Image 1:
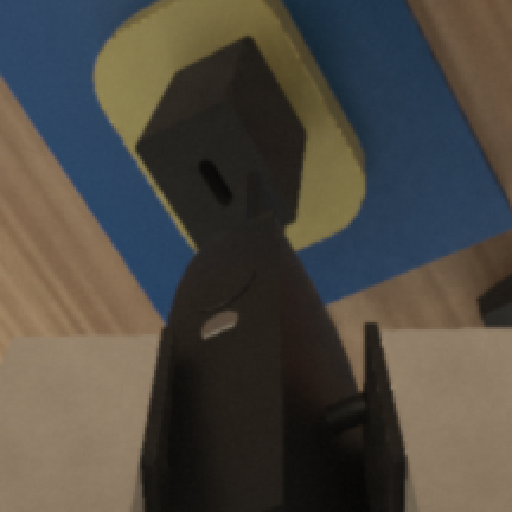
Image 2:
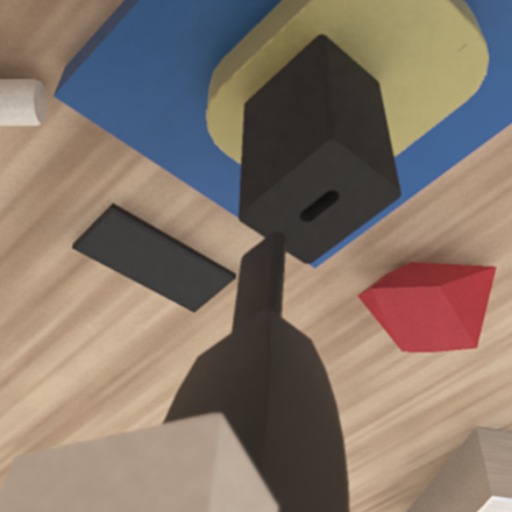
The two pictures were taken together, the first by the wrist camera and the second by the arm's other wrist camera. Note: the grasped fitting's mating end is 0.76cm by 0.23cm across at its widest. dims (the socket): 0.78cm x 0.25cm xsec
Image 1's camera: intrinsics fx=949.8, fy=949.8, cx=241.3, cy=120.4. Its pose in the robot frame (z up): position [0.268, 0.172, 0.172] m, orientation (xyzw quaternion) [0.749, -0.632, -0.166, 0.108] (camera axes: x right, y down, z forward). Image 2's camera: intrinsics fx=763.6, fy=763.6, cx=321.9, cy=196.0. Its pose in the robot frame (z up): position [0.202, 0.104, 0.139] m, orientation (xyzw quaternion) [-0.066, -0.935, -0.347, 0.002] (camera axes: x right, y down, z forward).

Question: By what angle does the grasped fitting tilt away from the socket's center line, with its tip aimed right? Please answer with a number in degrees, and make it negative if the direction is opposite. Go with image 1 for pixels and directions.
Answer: -5
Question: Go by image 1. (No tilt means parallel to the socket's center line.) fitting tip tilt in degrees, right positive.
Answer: -5
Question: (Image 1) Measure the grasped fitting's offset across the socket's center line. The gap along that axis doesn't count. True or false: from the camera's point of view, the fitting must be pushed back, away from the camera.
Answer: True
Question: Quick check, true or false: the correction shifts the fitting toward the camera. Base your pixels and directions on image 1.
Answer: False
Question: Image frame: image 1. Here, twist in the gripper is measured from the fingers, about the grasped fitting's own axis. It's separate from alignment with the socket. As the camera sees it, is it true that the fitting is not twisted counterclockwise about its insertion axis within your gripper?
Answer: No
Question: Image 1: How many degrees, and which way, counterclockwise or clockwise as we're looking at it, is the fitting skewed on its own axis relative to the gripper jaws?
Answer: 25 degrees counterclockwise
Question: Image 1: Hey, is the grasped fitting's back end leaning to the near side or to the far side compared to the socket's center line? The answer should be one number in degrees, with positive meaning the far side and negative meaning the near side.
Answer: -3
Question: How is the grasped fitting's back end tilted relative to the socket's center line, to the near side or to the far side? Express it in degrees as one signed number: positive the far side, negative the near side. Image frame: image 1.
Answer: -3
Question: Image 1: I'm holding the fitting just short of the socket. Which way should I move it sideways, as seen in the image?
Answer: Left.
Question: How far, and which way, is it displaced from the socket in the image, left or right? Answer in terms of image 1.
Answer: 6.7 mm right
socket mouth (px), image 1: (216, 183)
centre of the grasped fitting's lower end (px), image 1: (265, 196)
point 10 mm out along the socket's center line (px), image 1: (205, 216)
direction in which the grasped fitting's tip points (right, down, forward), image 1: [0.01, -0.35, 0.94]
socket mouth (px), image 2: (319, 206)
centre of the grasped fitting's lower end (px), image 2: (263, 248)
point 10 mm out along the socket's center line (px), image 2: (322, 252)
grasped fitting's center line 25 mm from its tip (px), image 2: (248, 401)
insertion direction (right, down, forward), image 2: [-0.05, -0.65, 0.76]
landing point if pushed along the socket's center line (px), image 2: (264, 175)
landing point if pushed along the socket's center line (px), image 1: (275, 147)
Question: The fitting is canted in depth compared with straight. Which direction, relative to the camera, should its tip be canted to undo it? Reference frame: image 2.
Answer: Toward the camera
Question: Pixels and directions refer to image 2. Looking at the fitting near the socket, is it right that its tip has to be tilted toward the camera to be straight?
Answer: Yes
